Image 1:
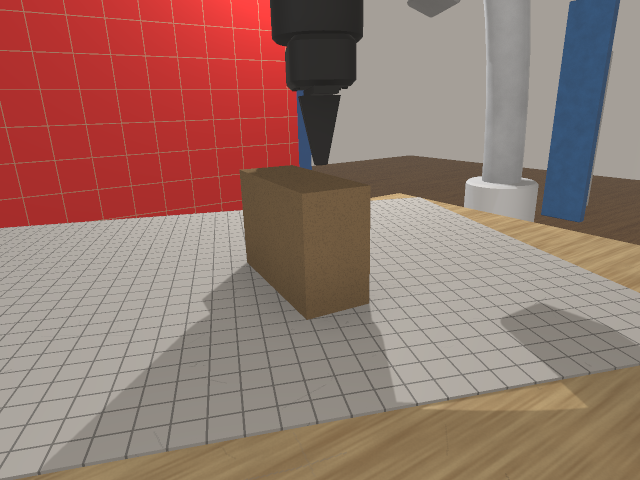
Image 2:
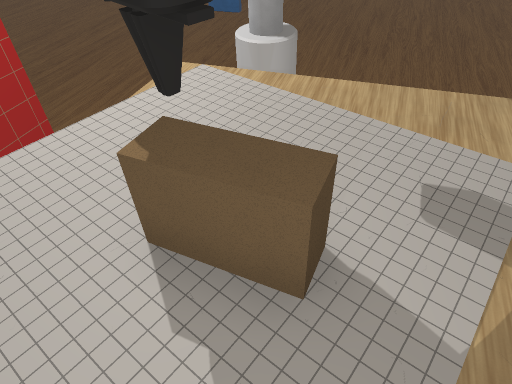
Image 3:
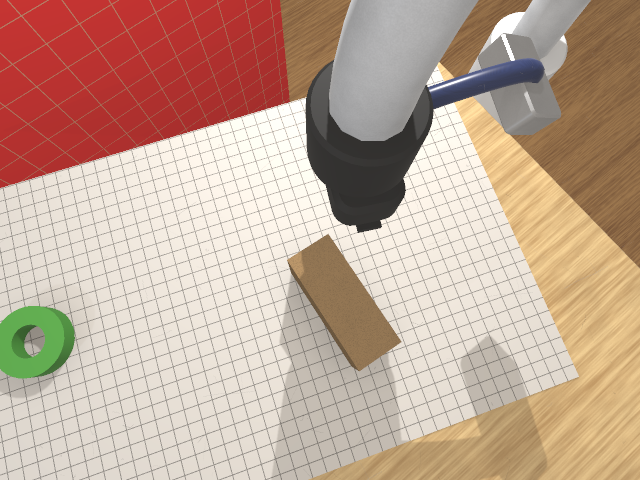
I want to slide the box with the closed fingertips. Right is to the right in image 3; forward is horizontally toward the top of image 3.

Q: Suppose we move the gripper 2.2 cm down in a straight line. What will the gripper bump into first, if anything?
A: Nothing
